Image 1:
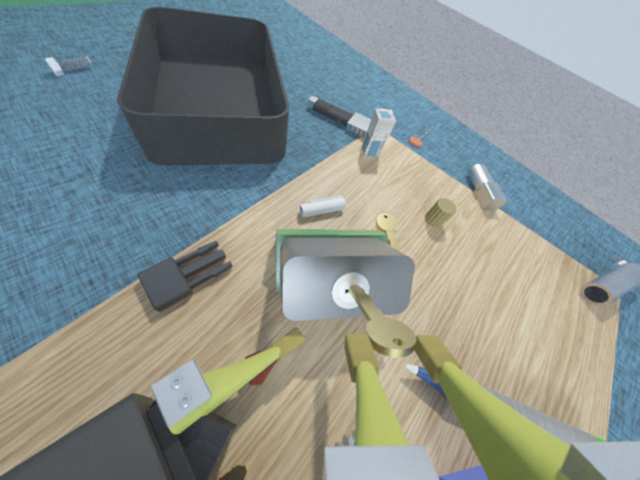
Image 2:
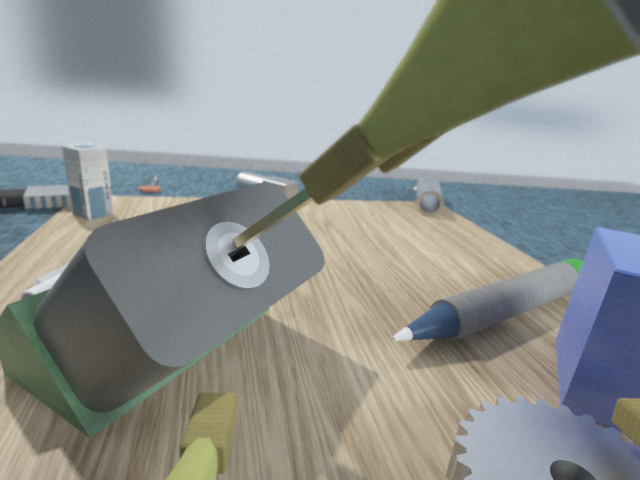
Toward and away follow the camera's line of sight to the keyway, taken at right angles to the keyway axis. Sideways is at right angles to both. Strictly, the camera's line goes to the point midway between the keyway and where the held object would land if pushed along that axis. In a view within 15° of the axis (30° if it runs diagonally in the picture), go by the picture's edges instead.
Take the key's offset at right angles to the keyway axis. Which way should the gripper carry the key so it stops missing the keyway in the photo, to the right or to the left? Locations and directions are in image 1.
It should carry it to the left.

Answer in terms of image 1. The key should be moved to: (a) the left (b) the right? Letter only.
a

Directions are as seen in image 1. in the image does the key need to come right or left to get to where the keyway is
left

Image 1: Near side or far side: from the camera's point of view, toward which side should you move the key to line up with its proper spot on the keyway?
Far side

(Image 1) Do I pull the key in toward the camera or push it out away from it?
Push it out away from the camera, 1.5 mm.

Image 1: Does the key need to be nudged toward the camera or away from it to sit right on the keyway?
Away from it

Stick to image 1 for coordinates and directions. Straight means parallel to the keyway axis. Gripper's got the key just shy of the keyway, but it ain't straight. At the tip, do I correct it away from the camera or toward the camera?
Away
